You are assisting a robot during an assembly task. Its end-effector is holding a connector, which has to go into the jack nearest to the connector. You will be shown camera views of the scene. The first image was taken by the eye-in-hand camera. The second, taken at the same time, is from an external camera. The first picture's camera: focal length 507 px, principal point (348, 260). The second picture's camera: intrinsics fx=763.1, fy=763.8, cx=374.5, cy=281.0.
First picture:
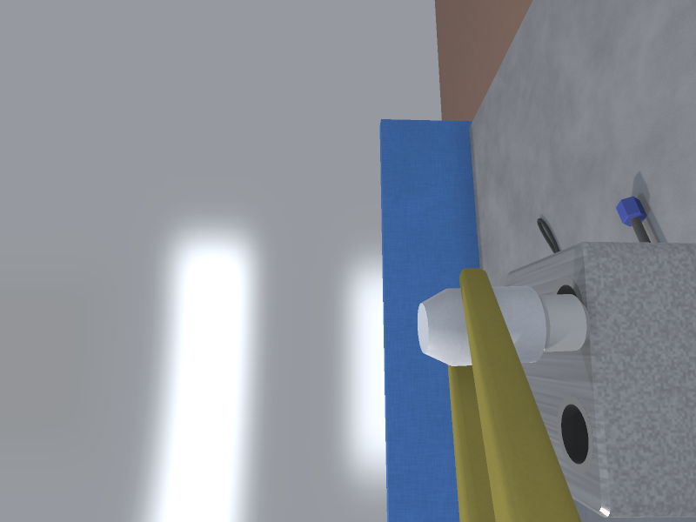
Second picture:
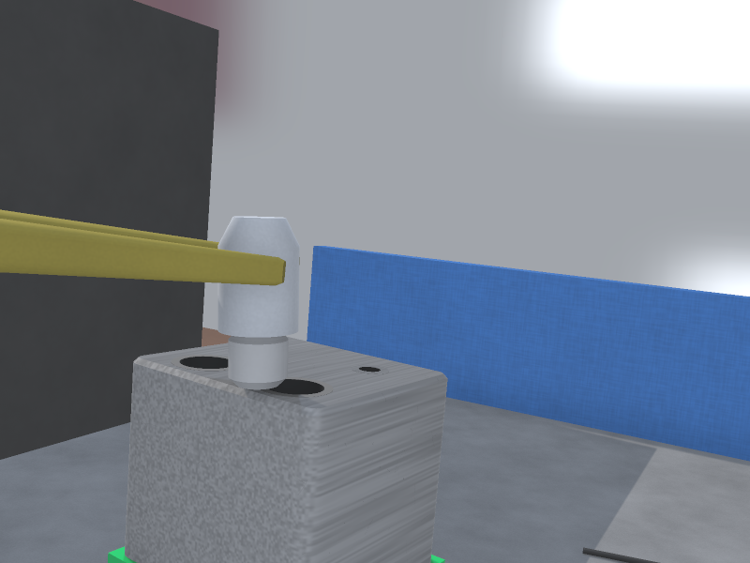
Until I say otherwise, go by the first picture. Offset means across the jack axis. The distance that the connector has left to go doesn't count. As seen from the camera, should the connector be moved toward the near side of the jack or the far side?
far
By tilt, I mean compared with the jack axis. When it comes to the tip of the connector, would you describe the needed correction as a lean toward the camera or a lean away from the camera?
Toward
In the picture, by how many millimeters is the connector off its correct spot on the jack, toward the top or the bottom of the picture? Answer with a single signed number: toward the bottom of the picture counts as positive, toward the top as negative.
+3 mm
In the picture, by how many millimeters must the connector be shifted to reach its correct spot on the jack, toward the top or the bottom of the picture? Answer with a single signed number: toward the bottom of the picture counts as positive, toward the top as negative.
-3 mm
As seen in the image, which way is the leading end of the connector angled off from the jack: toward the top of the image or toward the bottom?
top
